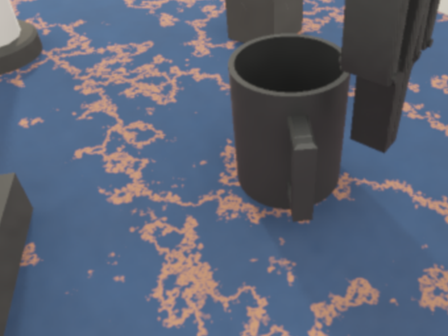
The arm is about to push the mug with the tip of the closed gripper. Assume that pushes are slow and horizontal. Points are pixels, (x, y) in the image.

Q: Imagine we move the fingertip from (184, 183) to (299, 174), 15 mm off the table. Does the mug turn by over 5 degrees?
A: Yes.
